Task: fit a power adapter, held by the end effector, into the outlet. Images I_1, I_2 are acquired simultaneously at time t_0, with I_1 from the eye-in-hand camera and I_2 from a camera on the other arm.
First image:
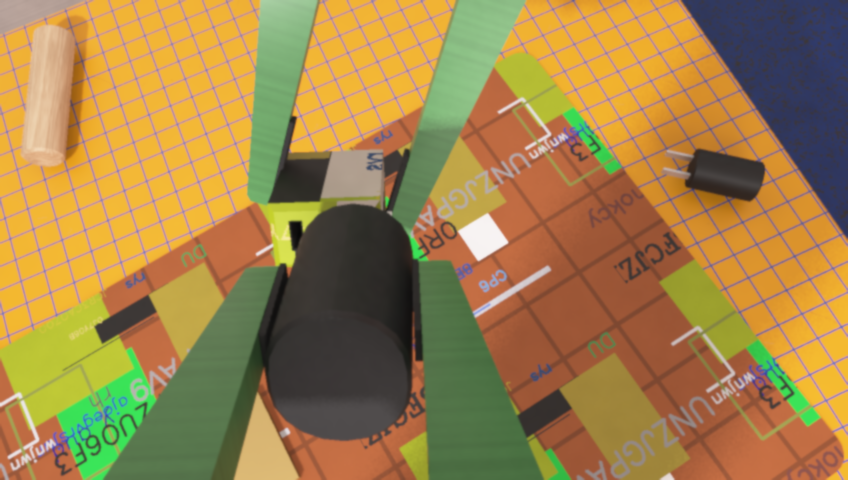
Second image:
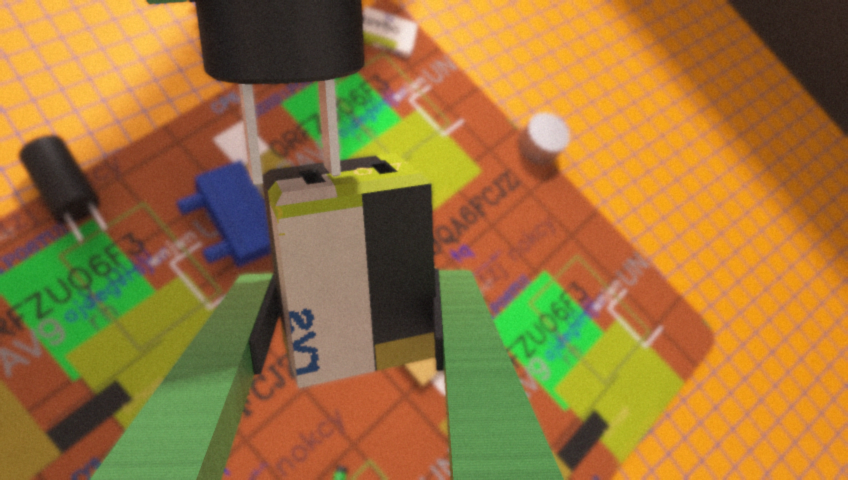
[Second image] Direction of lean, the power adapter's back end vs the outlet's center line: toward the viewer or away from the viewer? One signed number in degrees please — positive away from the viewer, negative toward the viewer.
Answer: +1.1

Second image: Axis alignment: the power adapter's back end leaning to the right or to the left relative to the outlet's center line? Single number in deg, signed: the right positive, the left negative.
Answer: +1.1

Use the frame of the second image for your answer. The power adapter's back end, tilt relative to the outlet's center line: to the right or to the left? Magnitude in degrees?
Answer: 1.1° right

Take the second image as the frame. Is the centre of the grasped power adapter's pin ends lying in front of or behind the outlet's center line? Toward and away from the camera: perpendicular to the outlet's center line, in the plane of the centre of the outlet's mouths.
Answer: in front

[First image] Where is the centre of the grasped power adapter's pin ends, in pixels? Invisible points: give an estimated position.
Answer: [362, 223]

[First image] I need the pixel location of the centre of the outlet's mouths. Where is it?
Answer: [323, 234]

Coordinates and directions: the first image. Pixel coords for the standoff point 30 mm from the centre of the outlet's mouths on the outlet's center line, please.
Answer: [309, 301]

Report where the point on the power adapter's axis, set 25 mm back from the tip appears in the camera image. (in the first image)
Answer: [354, 278]

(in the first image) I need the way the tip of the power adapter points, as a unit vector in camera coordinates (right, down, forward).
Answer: [-0.01, -0.47, 0.88]

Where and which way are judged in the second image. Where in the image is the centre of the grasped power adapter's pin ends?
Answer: [294, 176]

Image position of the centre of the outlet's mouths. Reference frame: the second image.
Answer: [347, 171]

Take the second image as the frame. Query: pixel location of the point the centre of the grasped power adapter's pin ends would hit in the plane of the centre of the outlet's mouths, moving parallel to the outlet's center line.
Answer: [295, 184]

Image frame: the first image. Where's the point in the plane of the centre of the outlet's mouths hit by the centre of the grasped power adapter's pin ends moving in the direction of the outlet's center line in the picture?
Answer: [362, 220]

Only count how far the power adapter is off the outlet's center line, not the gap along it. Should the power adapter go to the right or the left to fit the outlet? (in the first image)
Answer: It should go to the left.

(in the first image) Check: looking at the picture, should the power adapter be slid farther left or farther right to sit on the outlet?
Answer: Farther left
